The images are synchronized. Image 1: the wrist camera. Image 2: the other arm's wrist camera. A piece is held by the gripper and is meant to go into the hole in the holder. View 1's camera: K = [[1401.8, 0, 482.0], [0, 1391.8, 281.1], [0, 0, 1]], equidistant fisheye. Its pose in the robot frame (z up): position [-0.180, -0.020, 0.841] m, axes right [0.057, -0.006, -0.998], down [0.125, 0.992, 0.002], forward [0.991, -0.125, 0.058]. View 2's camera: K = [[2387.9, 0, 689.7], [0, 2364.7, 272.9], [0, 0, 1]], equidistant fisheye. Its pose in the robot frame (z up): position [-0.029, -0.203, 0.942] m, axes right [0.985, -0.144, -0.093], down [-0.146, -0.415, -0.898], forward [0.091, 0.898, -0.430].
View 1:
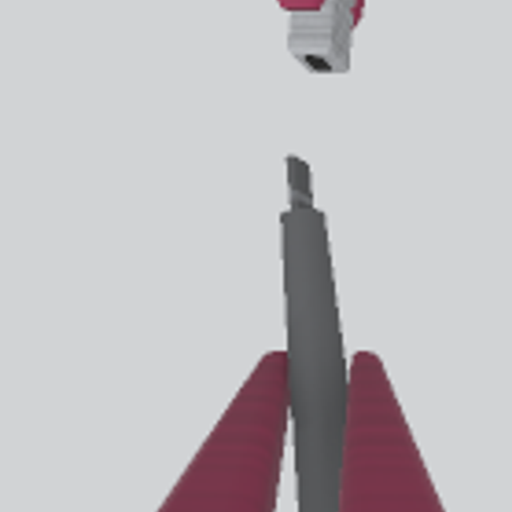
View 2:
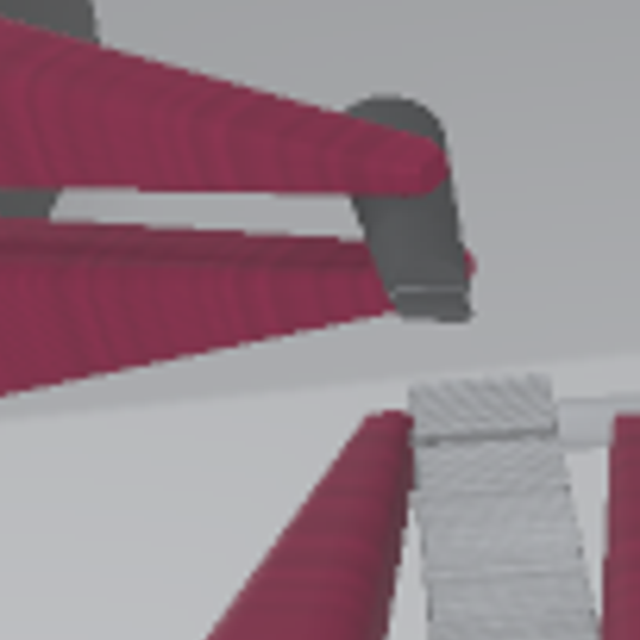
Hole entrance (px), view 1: (318, 63)
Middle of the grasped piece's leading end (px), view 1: (297, 160)
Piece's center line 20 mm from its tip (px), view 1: (314, 339)
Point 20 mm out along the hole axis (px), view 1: (303, 237)
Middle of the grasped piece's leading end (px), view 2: (435, 315)
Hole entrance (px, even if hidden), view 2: (478, 407)
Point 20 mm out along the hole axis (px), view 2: (459, 268)
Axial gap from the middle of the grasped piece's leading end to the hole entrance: 11.8 mm
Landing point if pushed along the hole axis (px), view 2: (445, 400)
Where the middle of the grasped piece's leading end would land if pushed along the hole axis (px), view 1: (307, 58)
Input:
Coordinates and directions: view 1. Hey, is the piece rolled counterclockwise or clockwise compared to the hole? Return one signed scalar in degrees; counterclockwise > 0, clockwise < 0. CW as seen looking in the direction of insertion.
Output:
+6.5
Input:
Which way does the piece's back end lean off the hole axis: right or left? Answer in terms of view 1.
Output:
Right
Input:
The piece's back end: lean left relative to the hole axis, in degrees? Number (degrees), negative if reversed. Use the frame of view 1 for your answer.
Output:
-9.7
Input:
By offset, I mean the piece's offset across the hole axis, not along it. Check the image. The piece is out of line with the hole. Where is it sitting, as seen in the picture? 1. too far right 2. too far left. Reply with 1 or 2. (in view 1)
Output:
2
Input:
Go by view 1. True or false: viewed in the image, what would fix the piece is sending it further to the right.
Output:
True
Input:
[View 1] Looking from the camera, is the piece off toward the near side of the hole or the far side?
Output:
Near side
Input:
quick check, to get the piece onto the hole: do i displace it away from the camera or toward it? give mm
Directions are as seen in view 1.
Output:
away from the camera, 1.9 mm
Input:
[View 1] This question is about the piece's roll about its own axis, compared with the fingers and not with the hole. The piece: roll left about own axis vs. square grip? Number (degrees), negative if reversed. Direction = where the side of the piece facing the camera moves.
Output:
+17.1
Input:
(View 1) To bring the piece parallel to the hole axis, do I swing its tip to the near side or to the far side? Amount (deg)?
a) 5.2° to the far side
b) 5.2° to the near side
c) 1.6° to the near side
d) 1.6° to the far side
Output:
b
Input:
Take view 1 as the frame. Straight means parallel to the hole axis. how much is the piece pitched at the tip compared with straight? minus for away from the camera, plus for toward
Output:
-5.2°
